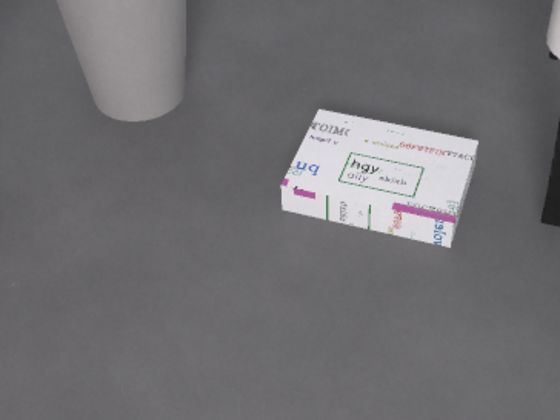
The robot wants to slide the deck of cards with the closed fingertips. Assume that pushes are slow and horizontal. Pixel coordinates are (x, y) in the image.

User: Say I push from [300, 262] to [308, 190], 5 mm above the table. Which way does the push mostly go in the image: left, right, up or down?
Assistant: up

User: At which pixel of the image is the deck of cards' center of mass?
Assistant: [381, 174]

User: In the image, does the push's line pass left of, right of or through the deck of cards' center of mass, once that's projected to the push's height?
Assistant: Left of it

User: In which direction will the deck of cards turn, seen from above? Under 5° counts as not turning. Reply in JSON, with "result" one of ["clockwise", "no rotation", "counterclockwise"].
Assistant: {"result": "clockwise"}
